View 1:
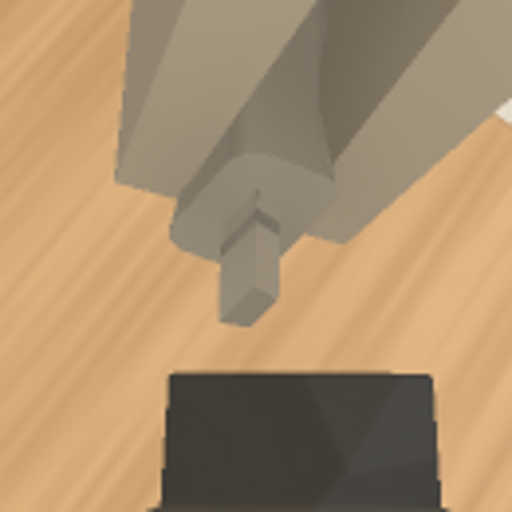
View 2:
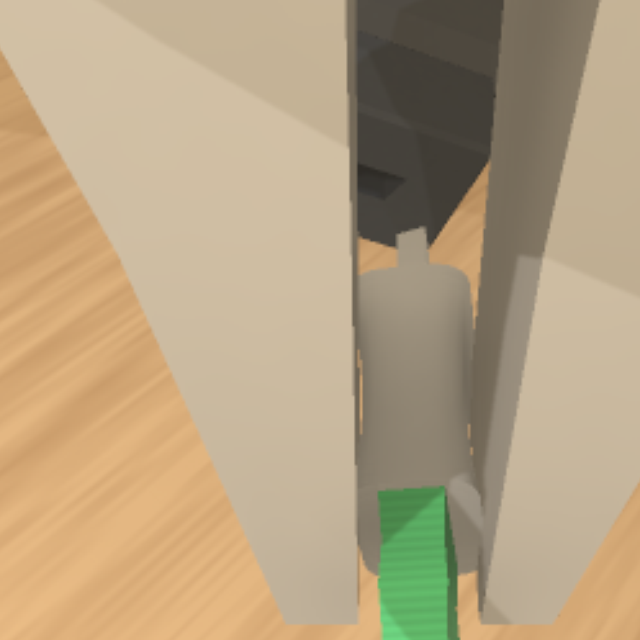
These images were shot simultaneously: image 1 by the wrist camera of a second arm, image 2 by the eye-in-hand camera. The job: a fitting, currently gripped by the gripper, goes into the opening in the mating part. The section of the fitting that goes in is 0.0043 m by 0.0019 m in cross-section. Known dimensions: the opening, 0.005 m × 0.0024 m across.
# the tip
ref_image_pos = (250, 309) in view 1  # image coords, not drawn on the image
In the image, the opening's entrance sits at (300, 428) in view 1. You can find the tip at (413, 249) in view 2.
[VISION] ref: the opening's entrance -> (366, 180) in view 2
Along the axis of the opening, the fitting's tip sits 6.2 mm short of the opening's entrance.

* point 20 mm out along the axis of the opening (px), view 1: (299, 120)
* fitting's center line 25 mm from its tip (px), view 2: (420, 586)
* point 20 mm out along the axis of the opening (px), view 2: (365, 423)
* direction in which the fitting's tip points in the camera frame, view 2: [0.00, -0.86, 0.51]
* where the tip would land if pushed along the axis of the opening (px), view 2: (412, 180)
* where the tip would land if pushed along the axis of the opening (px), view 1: (247, 415)
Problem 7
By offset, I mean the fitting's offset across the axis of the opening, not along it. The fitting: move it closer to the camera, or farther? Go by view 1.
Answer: Farther
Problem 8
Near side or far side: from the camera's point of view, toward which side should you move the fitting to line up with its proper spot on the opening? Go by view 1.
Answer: Far side
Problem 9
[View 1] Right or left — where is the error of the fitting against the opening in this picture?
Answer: Left
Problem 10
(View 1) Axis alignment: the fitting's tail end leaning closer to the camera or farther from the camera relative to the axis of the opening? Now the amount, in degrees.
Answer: 0.0°
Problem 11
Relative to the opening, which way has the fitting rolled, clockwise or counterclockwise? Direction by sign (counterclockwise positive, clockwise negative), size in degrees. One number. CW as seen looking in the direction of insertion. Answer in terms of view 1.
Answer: -59.1
